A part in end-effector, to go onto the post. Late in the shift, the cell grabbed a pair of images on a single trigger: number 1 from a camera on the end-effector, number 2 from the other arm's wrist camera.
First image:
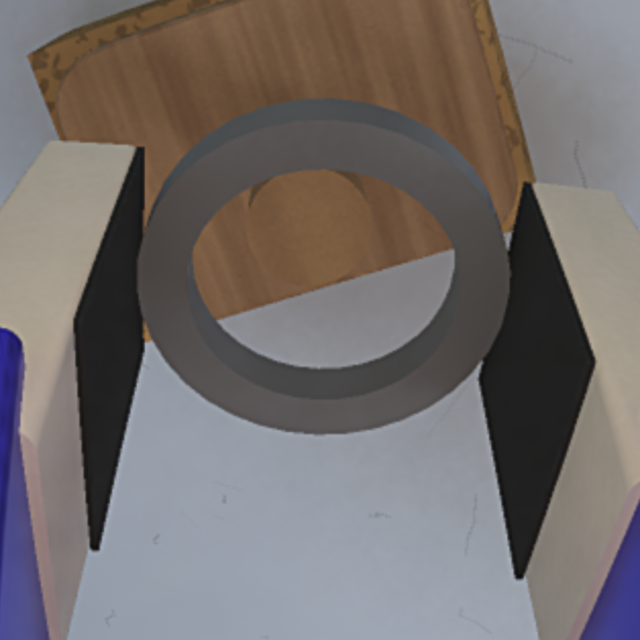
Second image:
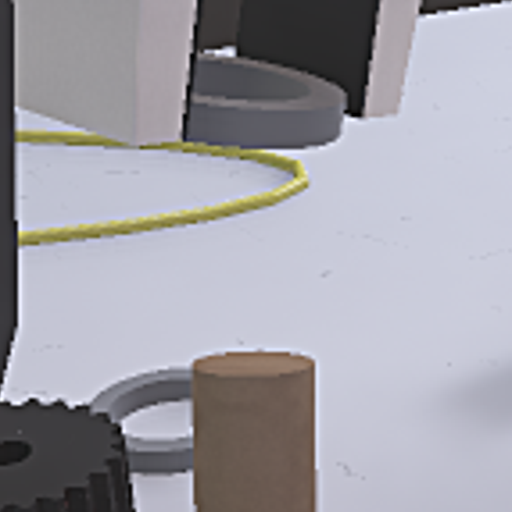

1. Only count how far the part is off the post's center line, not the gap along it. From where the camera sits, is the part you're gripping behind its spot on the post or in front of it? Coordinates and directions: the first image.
In front

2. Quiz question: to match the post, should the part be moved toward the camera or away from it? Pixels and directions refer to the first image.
Away from it

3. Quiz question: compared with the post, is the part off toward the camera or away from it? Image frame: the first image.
Toward it

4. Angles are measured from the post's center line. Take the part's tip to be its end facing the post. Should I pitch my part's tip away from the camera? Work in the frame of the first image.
Yes.

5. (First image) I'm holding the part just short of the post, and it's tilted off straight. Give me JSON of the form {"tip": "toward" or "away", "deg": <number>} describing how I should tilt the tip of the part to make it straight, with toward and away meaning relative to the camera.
{"tip": "away", "deg": 11.1}

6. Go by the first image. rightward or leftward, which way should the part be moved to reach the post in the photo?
leftward

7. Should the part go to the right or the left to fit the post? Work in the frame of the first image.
It should go to the left.

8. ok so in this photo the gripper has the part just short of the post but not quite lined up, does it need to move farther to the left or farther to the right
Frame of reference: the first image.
farther to the left

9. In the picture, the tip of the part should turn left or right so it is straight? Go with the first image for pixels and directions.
left
